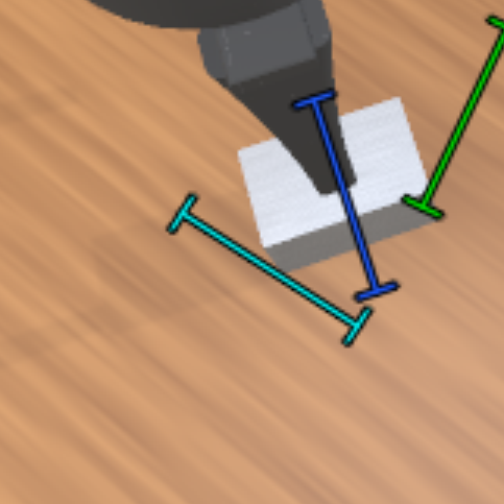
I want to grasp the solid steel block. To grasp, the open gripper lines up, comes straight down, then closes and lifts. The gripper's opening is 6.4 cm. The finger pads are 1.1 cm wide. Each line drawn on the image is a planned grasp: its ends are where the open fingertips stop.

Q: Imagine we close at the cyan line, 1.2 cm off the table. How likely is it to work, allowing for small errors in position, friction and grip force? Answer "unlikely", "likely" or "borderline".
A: unlikely
